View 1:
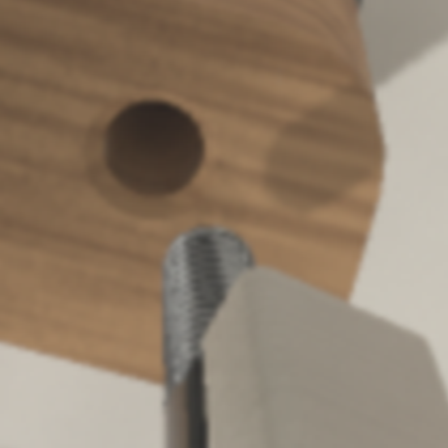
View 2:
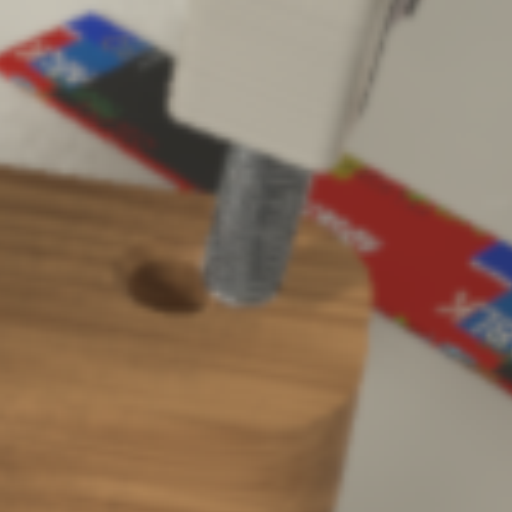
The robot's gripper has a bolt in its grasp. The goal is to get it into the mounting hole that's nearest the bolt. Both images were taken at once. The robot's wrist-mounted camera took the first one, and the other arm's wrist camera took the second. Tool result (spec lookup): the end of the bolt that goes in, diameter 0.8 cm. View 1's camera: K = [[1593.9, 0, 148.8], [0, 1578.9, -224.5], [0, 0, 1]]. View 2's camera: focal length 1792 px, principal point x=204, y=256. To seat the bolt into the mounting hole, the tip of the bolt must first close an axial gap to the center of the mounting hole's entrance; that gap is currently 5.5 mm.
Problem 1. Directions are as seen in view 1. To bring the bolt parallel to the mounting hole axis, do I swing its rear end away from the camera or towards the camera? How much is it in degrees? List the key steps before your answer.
If it were straight, the bolt would be seen about 25° from end-on
It's seen about 31° from end-on
Its rear end leans 31 - 25 = 6° away from the camera, so its tip points towards the camera
Answer: 6° towards
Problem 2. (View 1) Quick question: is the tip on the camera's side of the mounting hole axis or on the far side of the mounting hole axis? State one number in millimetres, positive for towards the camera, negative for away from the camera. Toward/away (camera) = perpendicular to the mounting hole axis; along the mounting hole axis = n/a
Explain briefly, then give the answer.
View 1: tip at x=209, y=265, mounting hole at x=152, y=154
View 2: tip at x=240, y=279, mounting hole at x=173, y=275
Let g be the gap along the axis, d the offset away from view 1's camera, and s the offset to the right in view 1
s ≈ 6.0 mm
In view 1 it looks 8.1 mm out along the axis: 0.37 g + 0.93 d - 0.05 s = 8.1
In view 2 it looks 0.3 mm out along the axis: 0.78 g - 0.62 d + 0.04 s = 0.3
Solving: g = 5.5 mm, d = 6.8 mm
Answer: -6.8
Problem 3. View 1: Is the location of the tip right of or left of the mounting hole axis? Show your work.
Tip at x=209, y=265, mounting hole at x=152, y=154
Gap along the axis ≈ 5.5 mm
Pushed straight in, it lands at x=211, y=237
Its miss has a component of 68.6 px right
Scale that way ≈ 11.49 px/mm
Offset = 68.6 / 11.49 = 6.0 mm
Answer: right
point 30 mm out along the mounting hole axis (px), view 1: x=122, y=319
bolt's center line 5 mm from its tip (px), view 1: x=211, y=298
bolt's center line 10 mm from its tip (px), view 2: x=260, y=202
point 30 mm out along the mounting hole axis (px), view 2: x=202, y=15
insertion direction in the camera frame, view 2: [-0.10, 0.78, 0.61]
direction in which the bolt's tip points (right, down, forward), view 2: [-0.17, 0.72, 0.67]
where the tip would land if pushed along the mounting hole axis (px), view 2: x=234, y=324
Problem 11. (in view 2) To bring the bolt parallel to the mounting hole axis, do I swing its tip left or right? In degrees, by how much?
5° right
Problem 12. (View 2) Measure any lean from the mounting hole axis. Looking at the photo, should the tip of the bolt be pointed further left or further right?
It should be pointed further right.
